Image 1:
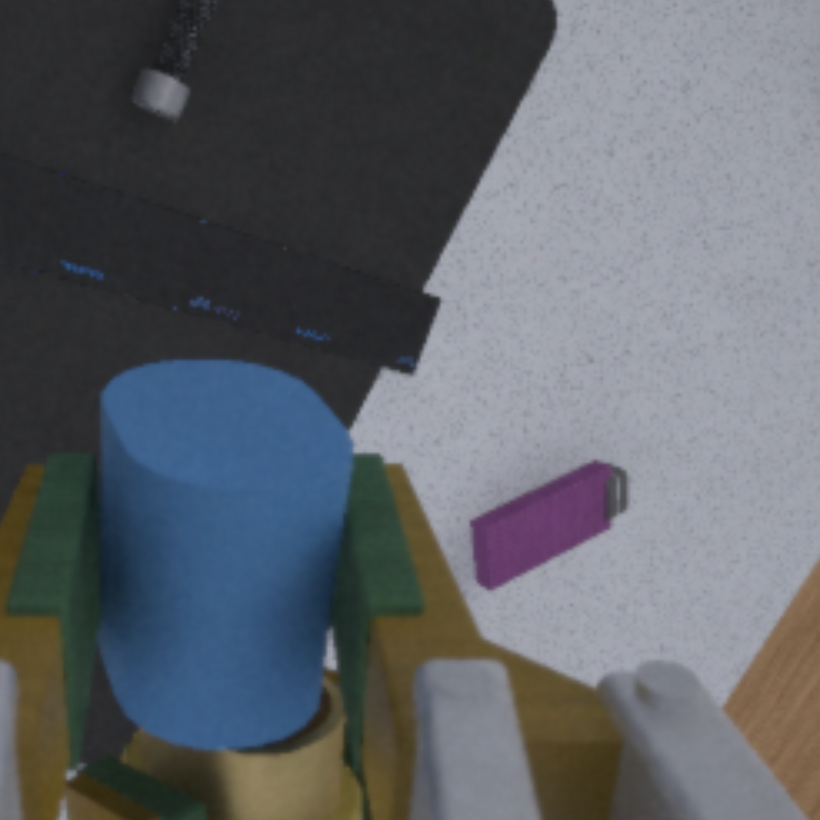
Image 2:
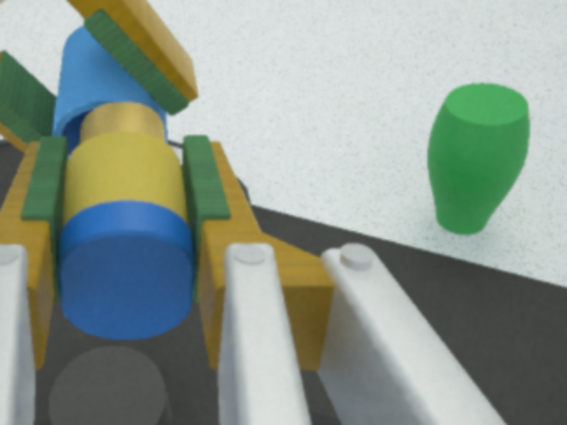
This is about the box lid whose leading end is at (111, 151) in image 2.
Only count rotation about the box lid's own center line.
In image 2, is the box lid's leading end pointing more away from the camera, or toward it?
Toward

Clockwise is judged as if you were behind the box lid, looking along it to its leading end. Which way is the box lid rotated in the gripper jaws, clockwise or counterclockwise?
Counterclockwise

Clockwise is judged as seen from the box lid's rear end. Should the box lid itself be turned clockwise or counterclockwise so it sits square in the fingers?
Clockwise
